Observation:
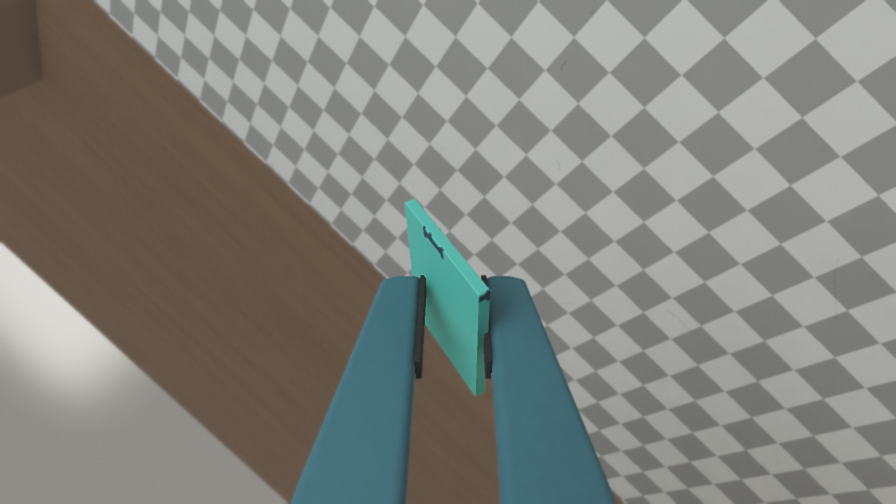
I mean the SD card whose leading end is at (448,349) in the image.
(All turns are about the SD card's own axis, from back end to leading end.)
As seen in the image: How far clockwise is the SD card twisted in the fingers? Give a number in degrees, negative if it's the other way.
-31

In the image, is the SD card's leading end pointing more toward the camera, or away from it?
away
